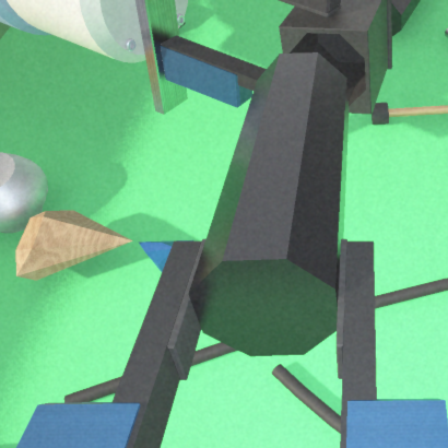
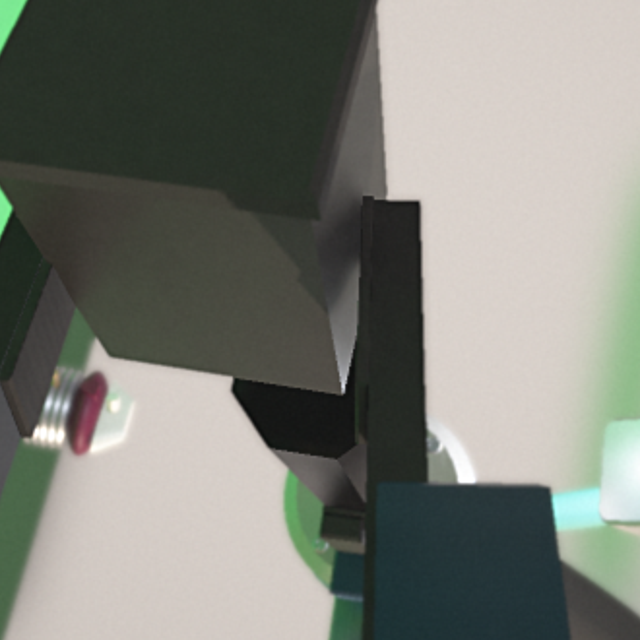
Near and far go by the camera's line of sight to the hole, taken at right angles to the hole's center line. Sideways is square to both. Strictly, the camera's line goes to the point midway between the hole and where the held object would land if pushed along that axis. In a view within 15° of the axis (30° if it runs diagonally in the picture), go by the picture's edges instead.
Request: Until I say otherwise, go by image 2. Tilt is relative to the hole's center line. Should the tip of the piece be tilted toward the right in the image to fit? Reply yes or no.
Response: yes

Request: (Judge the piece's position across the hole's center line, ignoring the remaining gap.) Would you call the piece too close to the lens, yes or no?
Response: Yes

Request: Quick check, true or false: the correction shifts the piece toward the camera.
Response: False

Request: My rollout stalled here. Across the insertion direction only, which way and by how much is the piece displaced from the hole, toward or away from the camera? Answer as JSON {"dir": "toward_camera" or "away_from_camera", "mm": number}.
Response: {"dir": "toward_camera", "mm": 2}

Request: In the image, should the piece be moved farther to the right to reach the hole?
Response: No

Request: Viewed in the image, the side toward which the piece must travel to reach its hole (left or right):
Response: Left

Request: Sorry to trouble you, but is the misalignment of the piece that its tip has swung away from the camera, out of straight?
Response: No
